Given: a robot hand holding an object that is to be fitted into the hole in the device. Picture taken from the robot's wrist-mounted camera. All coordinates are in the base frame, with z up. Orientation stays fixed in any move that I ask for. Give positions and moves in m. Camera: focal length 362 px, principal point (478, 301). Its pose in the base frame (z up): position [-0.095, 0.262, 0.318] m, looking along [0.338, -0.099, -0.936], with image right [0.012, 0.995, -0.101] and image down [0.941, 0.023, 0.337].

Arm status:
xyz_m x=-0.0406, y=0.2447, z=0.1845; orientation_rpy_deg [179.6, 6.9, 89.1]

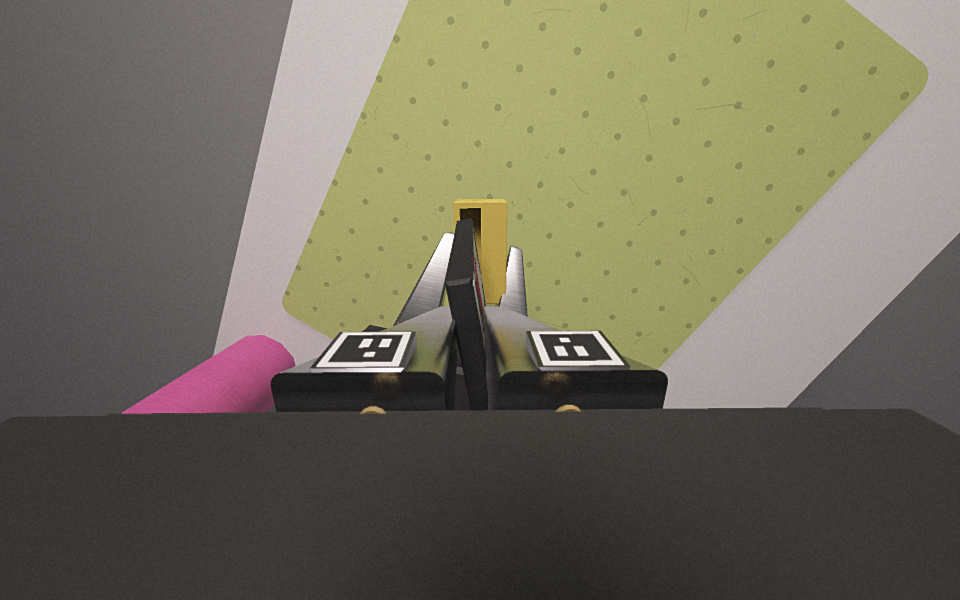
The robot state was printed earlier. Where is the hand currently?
x=-0.0406, y=0.2447, z=0.1845
